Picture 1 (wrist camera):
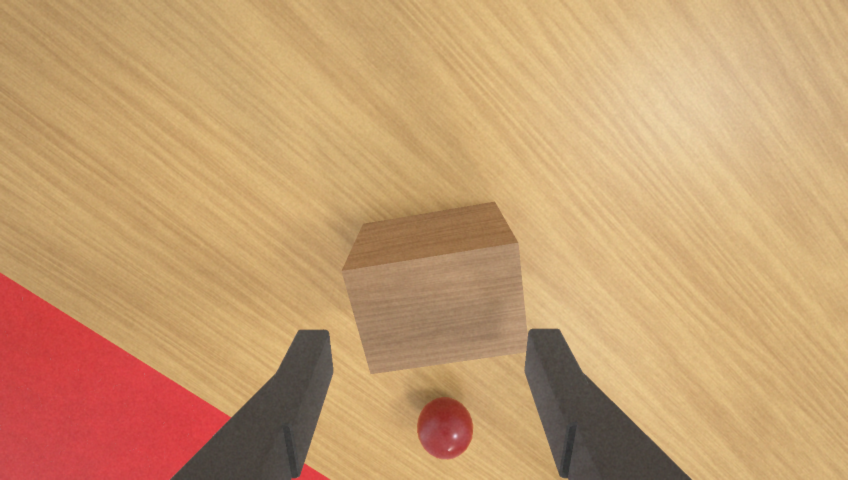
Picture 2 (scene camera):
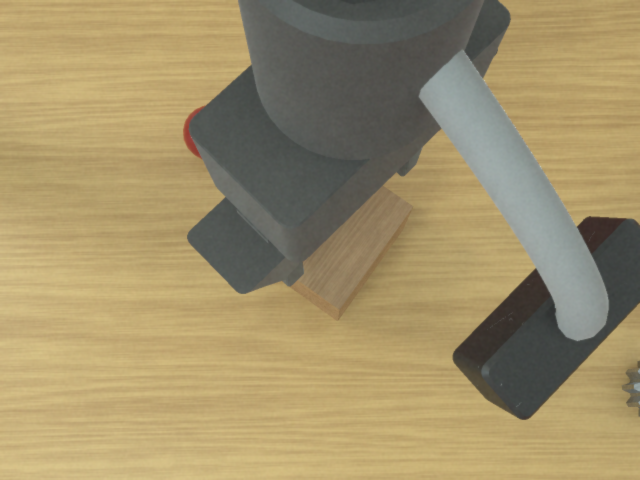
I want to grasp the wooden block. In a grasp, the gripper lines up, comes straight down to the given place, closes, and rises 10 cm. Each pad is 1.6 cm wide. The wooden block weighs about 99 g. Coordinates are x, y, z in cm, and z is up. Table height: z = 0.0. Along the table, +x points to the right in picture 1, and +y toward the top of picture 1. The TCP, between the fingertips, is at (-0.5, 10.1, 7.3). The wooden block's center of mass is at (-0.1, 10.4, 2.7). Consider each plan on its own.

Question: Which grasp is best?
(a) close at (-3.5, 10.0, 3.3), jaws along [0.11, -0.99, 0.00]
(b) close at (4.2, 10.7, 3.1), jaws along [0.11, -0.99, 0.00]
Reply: (a)

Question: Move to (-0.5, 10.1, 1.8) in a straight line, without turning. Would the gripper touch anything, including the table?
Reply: Yes.

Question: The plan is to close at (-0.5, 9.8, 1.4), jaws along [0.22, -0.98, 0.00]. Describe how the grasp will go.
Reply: It's held firmly, and lifts cleanly.

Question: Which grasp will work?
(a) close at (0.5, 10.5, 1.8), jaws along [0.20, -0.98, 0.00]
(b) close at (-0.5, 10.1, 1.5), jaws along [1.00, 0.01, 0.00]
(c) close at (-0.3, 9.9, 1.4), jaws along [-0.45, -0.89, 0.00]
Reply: (a)

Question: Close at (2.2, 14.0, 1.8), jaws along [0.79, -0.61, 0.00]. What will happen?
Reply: It slips out as the fingers close.

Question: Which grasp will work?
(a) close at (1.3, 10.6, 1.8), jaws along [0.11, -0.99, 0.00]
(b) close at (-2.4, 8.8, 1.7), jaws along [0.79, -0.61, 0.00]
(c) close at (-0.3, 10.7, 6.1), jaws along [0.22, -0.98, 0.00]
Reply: (a)

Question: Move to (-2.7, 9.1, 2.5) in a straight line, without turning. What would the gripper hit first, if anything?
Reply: The wooden block

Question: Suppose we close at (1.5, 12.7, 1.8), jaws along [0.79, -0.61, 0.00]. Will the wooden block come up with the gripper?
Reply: No.

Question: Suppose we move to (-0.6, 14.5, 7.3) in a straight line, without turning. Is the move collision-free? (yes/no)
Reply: yes

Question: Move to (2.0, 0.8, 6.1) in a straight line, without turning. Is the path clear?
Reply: Yes.

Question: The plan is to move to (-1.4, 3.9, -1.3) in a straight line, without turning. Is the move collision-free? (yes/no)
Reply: no
